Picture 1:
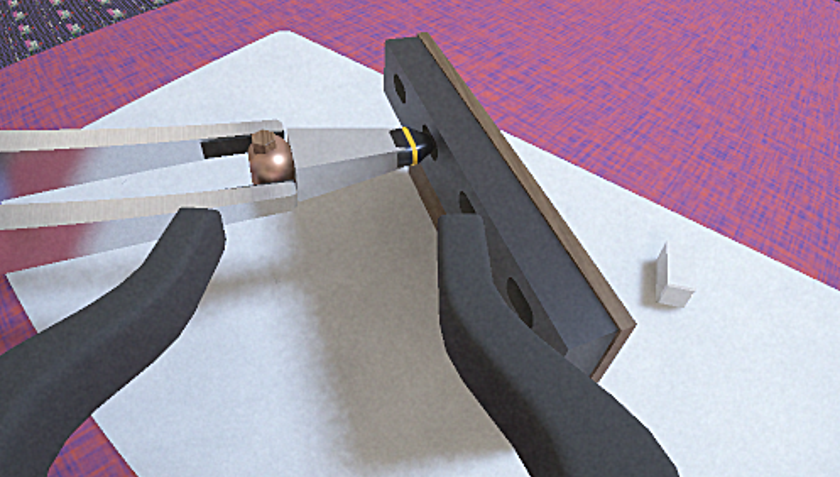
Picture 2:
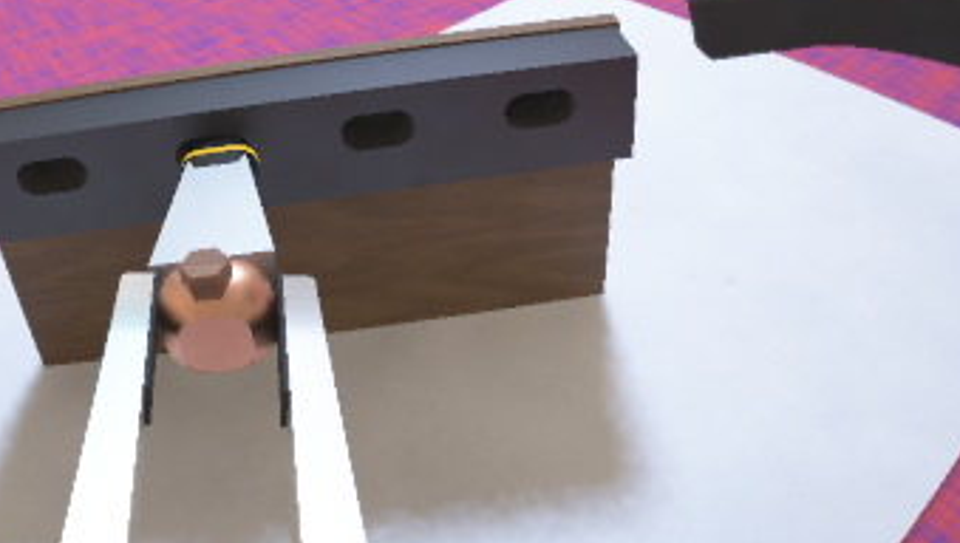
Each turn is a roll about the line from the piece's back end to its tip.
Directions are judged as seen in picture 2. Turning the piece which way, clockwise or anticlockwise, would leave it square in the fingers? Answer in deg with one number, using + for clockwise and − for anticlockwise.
10
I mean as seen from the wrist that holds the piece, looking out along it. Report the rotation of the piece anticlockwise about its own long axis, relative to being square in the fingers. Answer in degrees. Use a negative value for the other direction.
10
